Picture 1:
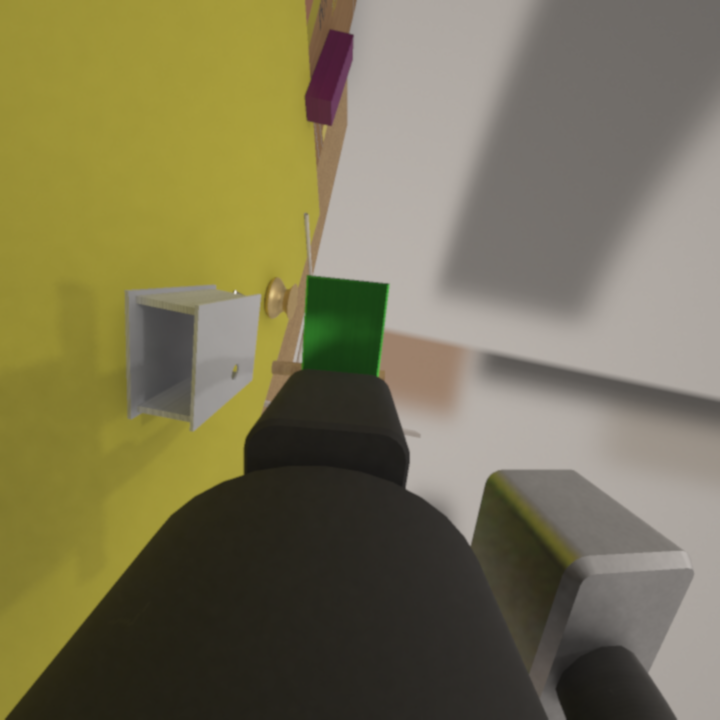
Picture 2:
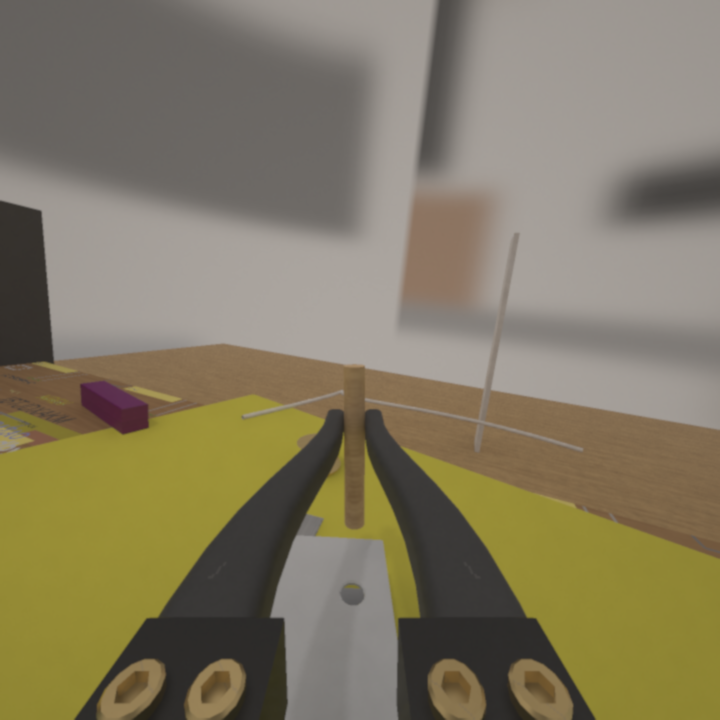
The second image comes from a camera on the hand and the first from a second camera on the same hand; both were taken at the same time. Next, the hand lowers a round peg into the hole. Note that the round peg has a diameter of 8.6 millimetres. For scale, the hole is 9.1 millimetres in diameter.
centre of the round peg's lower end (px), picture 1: (273, 367)
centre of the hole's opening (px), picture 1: (235, 372)
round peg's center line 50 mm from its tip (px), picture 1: (354, 374)
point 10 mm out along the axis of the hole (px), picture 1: (253, 375)
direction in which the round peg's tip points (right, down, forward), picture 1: [-0.99, -0.09, -0.03]
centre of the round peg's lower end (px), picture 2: (354, 522)
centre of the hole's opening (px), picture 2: (352, 592)
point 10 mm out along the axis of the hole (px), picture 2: (355, 570)
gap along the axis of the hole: 15 mm
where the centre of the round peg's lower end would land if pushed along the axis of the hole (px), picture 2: (351, 552)
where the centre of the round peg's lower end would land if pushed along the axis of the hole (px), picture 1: (249, 362)
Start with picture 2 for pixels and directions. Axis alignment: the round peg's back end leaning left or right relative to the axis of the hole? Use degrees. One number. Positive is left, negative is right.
+6
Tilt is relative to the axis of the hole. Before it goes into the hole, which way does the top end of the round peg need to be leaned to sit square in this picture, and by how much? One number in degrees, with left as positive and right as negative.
-6°
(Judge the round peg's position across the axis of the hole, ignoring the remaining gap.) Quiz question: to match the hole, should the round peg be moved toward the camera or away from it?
Toward it
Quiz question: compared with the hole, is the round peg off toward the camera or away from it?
Away from it
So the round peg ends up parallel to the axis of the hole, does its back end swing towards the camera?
yes
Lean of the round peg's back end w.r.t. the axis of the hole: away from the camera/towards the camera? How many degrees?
away, 2 degrees
